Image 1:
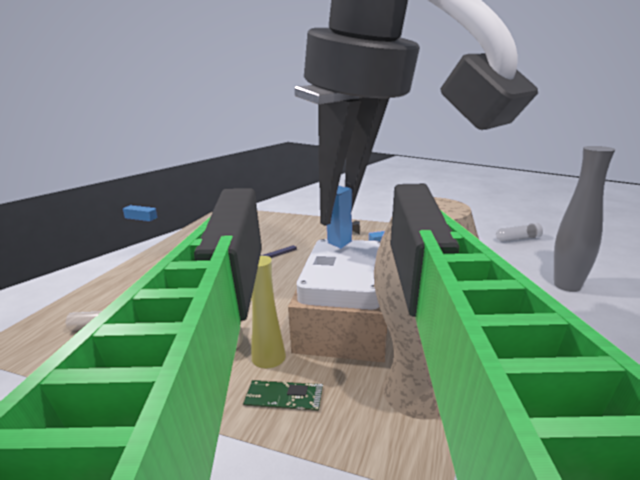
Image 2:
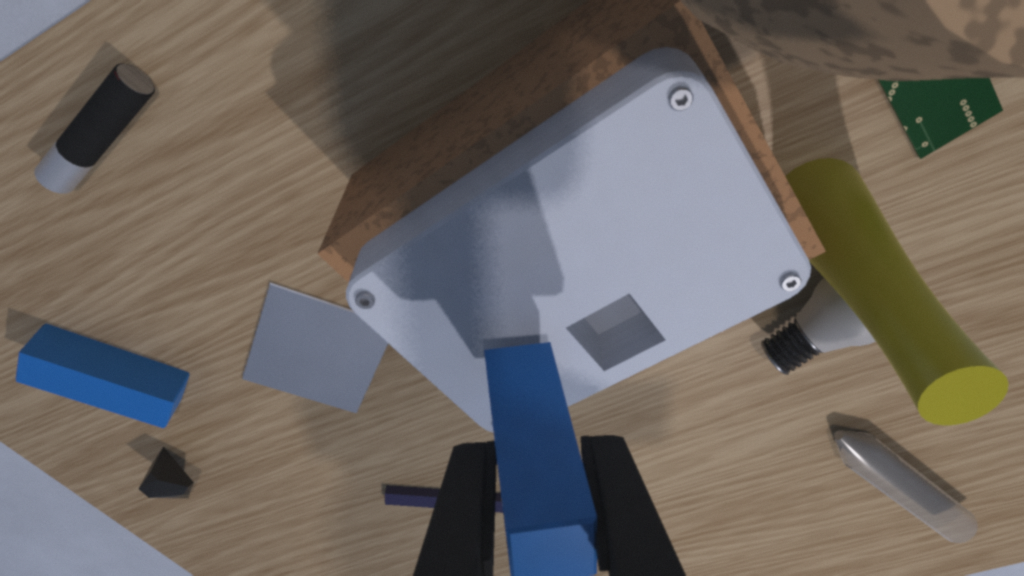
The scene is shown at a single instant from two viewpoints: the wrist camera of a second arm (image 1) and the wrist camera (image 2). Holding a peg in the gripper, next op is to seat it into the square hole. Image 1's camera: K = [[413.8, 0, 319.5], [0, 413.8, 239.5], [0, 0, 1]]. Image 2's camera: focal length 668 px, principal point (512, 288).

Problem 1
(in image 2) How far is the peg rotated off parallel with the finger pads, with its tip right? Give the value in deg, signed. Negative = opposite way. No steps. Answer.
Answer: -6
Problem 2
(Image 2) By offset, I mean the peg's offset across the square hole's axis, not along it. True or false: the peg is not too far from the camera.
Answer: False
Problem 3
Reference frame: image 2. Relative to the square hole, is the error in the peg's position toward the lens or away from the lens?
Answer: Away from the lens
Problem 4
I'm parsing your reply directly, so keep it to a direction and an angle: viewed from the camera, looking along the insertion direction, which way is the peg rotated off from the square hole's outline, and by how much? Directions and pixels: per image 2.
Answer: clockwise 33°
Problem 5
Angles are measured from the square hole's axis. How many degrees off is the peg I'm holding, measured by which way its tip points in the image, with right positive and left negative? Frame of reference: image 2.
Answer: -7°
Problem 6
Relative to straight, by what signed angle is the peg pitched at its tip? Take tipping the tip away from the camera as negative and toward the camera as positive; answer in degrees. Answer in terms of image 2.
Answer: -4°
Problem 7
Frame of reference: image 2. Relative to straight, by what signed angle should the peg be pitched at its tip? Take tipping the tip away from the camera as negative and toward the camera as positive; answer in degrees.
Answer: +4°
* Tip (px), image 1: (339, 242)
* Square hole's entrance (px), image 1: (324, 260)
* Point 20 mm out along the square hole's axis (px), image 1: (324, 238)
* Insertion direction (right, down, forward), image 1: [0.03, 0.92, 0.39]
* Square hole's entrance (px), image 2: (616, 334)
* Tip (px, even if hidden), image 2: (519, 370)
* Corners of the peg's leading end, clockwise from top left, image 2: (486, 350), (547, 342), (549, 389), (491, 396)
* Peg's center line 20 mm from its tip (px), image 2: (530, 431)
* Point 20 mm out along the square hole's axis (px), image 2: (627, 395)
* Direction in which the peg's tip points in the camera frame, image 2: [-0.11, -0.52, 0.85]
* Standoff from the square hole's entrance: 7.1 mm
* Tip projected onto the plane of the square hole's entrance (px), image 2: (518, 349)
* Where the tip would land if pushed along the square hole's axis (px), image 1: (339, 250)
